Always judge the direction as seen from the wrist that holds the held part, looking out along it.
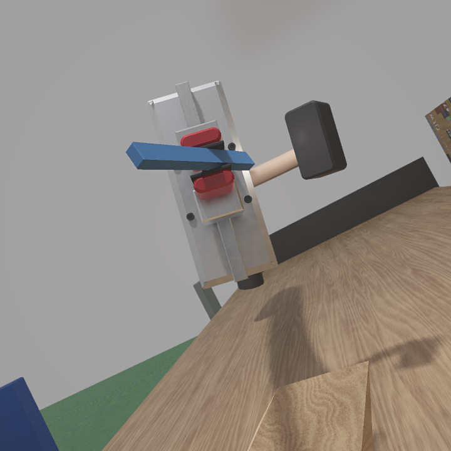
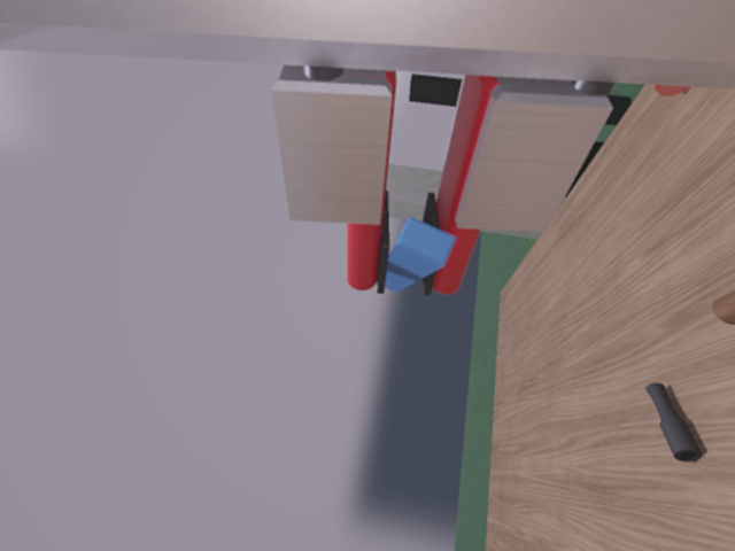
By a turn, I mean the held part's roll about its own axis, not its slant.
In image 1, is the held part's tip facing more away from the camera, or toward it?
toward

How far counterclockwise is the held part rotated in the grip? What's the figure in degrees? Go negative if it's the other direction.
-22

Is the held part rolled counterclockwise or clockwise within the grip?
clockwise
